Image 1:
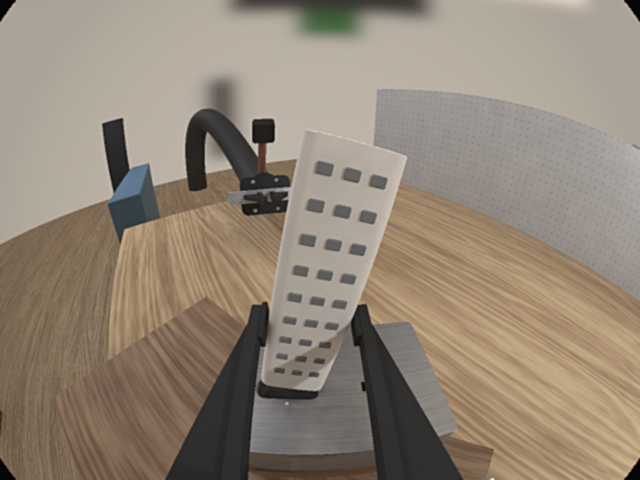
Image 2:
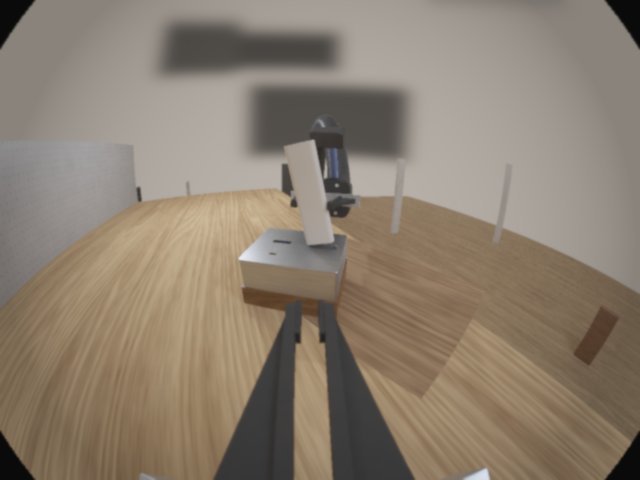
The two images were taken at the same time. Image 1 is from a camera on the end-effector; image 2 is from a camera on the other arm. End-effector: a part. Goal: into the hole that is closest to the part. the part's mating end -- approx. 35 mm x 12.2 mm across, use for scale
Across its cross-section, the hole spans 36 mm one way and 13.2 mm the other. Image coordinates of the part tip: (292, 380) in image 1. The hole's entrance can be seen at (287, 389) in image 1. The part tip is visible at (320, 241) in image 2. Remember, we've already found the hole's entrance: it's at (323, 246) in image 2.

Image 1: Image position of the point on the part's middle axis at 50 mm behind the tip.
(309, 318)
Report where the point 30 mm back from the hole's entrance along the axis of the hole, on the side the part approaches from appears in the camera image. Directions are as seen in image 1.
(283, 358)
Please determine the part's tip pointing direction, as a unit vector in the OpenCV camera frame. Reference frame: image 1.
[-0.22, 0.90, 0.38]
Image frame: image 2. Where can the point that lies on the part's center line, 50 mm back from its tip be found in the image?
(312, 204)
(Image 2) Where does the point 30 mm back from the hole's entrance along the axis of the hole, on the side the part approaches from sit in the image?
(323, 224)
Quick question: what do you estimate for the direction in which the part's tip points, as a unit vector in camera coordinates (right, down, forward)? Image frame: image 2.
[0.20, 0.90, 0.40]
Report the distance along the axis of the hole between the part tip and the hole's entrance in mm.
7.0 mm
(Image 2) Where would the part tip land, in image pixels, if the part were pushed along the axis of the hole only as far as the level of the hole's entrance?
(320, 246)
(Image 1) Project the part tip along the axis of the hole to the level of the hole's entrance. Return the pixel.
(292, 386)
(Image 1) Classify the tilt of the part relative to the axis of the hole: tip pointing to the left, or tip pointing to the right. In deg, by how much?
Left, 12 deg
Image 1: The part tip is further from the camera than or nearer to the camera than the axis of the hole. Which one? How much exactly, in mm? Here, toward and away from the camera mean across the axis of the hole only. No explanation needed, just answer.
Further, 1.6 mm
